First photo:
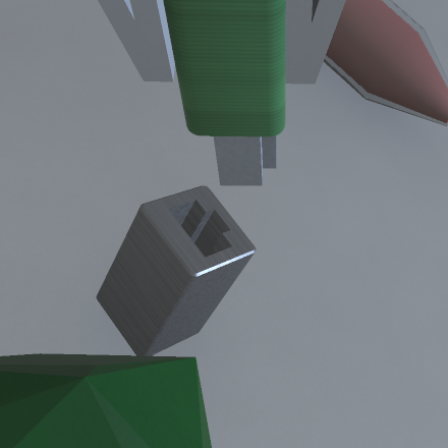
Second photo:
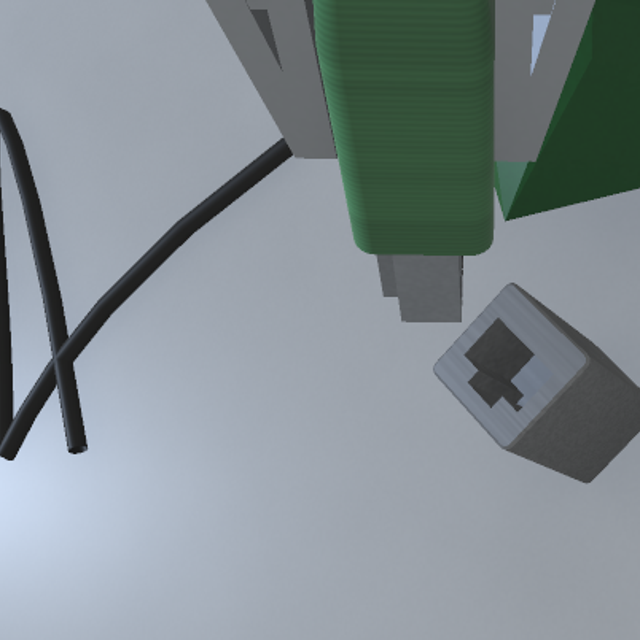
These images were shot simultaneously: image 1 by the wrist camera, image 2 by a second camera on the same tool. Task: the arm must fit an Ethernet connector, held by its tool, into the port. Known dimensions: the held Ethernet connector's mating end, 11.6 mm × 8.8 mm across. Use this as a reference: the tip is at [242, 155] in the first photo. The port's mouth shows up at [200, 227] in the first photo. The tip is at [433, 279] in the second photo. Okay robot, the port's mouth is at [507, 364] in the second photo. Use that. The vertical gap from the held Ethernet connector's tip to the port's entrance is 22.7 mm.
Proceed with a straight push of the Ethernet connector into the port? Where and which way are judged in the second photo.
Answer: No. Swing the Ethernet connector's tail end 25 deg left and 14 deg toward the bottom of the picture, pivoting on its tip. Turn it 39 deg counterclockwise, as seen from its tail end. Shift the Ethernet connector 1 mm left and 4 mm toward the bottom of the picture. Then guide it straight in.

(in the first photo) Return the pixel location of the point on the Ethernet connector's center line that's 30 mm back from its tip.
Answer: [231, 16]

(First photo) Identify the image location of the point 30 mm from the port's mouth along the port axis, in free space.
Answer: [269, 110]

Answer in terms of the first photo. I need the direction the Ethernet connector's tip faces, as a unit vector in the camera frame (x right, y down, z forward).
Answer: [-0.03, 0.44, 0.90]

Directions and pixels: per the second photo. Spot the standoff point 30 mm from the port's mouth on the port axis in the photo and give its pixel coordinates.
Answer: [389, 294]

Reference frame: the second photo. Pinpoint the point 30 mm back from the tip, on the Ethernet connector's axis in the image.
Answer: [416, 87]

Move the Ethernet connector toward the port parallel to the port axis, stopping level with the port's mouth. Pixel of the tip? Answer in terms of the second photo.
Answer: [516, 334]

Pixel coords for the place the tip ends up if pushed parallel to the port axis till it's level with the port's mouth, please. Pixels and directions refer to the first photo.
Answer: [192, 241]

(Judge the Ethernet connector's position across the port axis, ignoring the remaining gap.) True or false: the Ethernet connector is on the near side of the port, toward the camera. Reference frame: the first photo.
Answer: True

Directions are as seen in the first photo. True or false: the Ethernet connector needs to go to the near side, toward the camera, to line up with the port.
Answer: False
